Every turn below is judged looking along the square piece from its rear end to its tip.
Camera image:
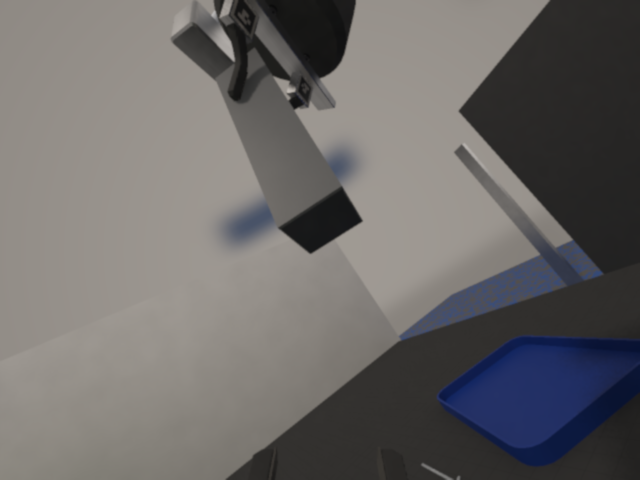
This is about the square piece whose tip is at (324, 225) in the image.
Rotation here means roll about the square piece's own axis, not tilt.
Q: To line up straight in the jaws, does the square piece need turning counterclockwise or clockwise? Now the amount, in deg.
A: clockwise, 10 deg
